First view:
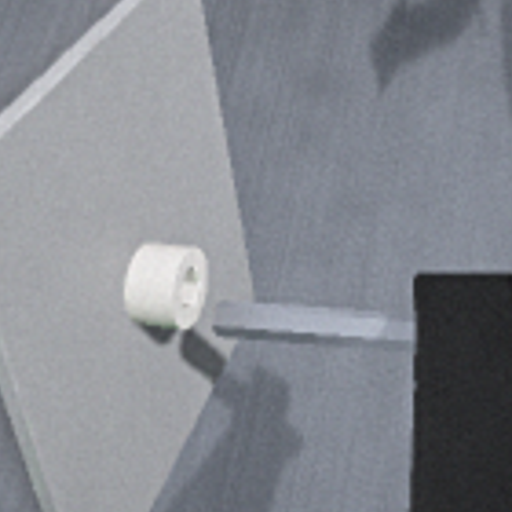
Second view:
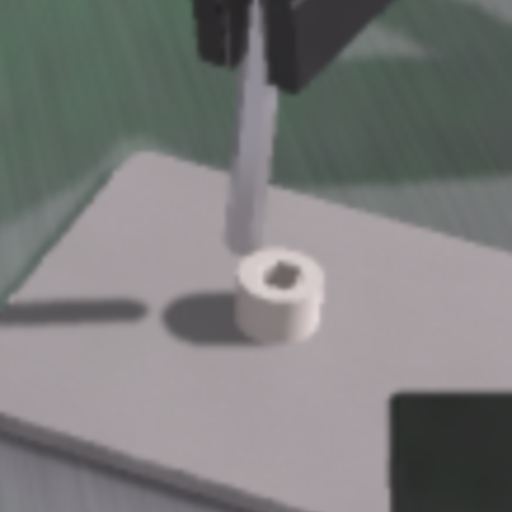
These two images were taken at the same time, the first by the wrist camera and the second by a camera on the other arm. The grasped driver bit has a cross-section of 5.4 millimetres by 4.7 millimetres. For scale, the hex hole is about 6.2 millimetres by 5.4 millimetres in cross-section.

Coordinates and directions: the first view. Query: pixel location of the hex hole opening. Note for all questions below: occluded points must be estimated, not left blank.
[190, 288]

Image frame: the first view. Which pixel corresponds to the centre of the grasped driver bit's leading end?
[217, 318]

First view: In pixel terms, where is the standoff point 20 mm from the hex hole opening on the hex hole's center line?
[319, 302]

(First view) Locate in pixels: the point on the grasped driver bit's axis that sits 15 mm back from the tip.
[313, 325]

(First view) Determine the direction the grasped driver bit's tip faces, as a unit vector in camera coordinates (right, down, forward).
[-0.98, -0.02, 0.21]

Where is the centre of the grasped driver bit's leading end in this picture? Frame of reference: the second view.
[242, 246]

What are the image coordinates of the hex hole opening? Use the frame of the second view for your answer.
[281, 274]

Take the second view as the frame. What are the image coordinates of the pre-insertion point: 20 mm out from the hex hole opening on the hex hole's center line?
[294, 153]

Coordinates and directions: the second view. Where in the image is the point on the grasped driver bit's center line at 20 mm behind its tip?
[253, 126]

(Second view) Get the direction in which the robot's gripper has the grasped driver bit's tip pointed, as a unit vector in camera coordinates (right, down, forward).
[-0.12, 0.79, 0.60]

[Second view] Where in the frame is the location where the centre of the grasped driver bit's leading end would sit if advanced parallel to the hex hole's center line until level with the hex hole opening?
[240, 265]

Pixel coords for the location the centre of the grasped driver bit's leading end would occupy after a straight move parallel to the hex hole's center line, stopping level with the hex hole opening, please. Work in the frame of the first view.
[198, 316]

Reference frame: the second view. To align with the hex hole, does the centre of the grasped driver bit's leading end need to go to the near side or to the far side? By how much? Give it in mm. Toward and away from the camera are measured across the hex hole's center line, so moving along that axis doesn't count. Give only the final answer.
1.3 mm to the near side

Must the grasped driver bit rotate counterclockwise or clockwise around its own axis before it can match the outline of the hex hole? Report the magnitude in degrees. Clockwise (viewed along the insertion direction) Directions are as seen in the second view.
Can't tell exactly from this view: probably between 27 deg clockwise and 2 deg counterclockwise. I'd look again from closer, or from another side.

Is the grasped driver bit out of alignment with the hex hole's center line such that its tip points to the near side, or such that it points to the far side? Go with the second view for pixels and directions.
Far side

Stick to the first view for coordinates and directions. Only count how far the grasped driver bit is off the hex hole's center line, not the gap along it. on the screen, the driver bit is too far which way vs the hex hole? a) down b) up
a
